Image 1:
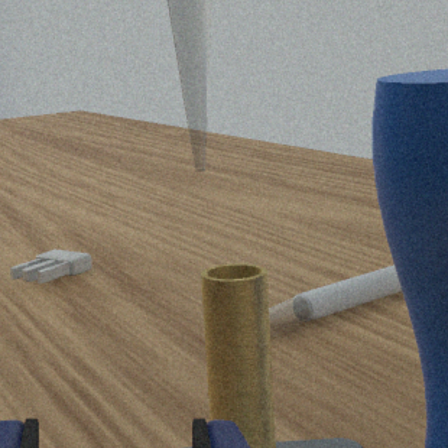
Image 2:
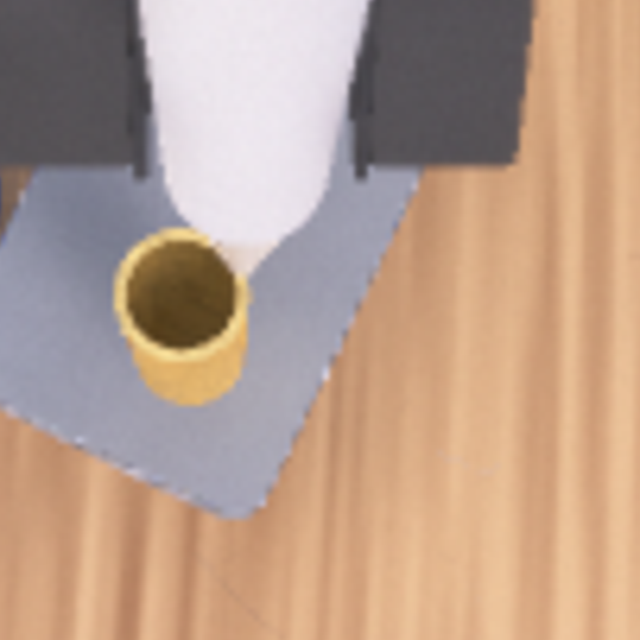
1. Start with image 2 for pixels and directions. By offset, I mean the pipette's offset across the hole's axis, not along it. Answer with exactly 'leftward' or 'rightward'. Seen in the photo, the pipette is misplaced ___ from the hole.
rightward
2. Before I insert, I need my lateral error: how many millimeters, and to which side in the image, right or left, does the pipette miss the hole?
6 mm, right
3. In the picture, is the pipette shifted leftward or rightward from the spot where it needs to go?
It's shifted rightward.
